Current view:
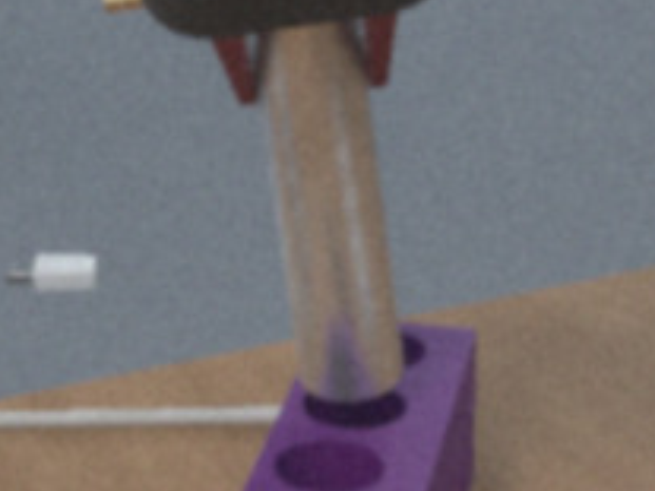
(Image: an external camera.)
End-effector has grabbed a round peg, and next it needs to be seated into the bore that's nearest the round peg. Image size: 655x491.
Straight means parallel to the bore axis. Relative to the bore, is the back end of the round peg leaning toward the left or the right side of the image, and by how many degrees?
Toward the left side, 6 degrees

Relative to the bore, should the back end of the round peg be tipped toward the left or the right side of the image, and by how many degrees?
Toward the right side, 6 degrees

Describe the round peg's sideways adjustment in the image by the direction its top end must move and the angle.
Right, 6°

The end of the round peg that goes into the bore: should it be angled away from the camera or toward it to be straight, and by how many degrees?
Toward the camera, 9°

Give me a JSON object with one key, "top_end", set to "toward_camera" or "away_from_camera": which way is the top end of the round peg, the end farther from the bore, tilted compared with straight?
{"top_end": "toward_camera"}

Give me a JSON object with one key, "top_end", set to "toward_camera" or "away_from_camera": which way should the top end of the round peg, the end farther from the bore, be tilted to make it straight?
{"top_end": "away_from_camera"}
